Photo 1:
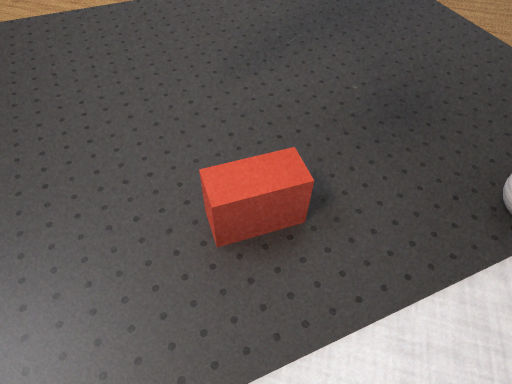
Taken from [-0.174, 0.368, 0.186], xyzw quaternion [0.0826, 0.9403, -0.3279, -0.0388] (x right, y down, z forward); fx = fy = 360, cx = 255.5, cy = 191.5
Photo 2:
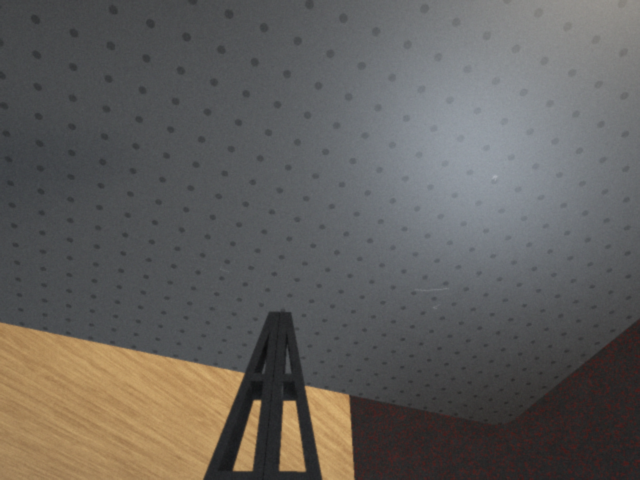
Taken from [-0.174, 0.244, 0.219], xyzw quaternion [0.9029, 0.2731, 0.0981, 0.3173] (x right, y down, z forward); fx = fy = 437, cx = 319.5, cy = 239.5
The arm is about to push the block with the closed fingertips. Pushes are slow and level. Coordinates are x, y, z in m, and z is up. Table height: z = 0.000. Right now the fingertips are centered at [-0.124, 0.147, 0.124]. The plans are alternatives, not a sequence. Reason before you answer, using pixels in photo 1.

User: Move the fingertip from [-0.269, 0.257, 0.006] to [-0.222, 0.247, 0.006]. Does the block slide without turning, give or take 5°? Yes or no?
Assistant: Center of mass: [255, 197]
Path: [370, 214] to [292, 211]
Looking along the push, its line passes 0.001 m right of the center of mass.
That leaves almost no lever to turn it.
Answer: Yes

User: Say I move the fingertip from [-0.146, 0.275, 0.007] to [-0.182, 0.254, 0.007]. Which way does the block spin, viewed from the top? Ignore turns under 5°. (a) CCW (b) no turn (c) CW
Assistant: Center of mass: [255, 197]
Path: [168, 272] to [229, 230]
Looking along the push, its line passes 0.001 m right of the center of mass.
That leaves almost no lever to turn it.
Answer: b
